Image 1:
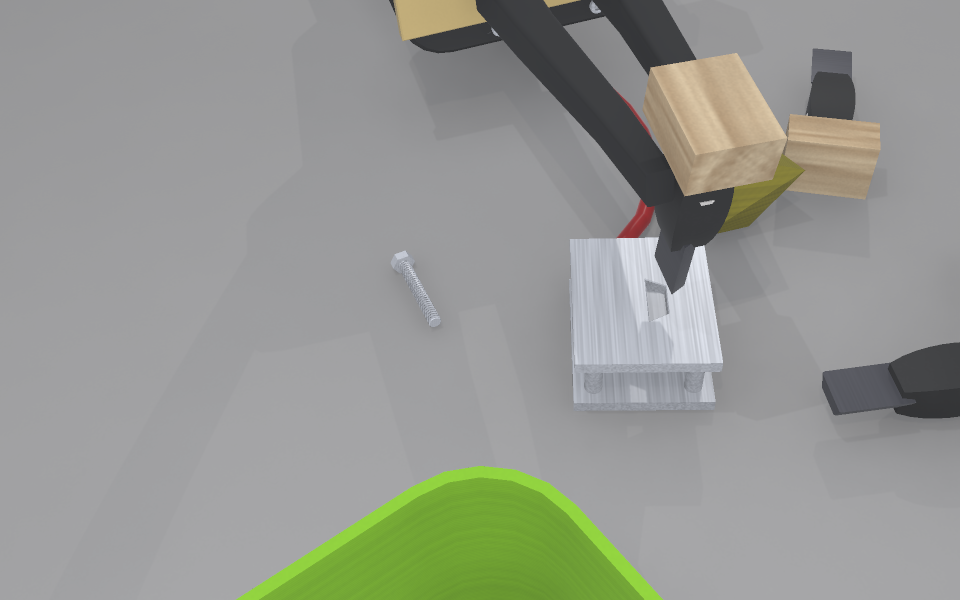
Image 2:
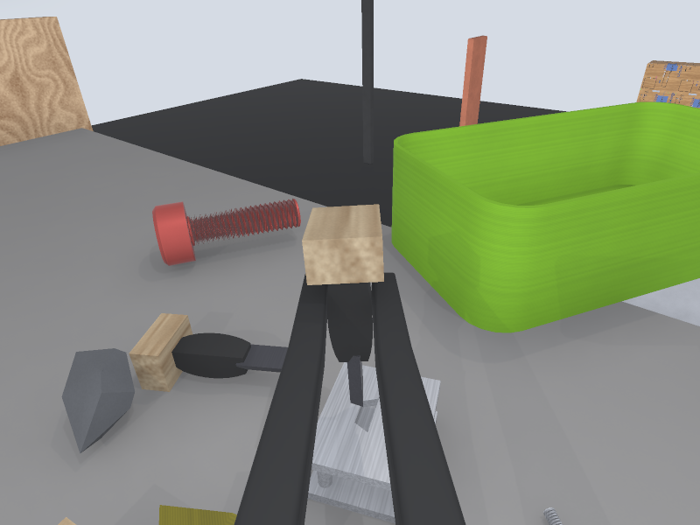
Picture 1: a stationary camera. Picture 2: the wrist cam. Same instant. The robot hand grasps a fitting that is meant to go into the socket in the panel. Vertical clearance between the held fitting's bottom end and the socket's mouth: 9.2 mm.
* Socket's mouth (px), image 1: (657, 299)
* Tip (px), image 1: (670, 274)
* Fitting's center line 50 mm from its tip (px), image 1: (706, 142)
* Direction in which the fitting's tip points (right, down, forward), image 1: [-0.01, 0.59, 0.81]
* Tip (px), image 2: (357, 393)
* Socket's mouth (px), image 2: (365, 412)
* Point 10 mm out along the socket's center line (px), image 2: (365, 392)
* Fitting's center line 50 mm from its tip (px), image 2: (347, 261)
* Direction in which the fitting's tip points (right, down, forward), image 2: [0.07, 0.91, 0.41]
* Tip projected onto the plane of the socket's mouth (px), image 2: (357, 412)
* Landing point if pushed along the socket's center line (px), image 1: (667, 297)
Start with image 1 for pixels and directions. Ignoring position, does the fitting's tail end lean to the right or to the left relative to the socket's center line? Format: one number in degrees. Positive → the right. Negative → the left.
5
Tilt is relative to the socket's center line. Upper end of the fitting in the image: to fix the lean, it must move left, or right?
left
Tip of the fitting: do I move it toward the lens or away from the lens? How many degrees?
Toward the lens, 5°
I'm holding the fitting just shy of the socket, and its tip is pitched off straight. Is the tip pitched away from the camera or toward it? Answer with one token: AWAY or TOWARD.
AWAY
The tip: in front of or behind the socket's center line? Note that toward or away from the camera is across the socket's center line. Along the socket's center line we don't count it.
Behind
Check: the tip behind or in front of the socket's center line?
Behind
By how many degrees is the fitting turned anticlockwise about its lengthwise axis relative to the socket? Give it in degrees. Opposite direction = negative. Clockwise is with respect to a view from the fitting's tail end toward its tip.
16
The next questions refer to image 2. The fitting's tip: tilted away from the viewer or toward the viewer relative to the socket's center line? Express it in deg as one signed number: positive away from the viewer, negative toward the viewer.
-7
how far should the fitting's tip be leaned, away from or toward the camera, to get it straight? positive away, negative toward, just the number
+7°
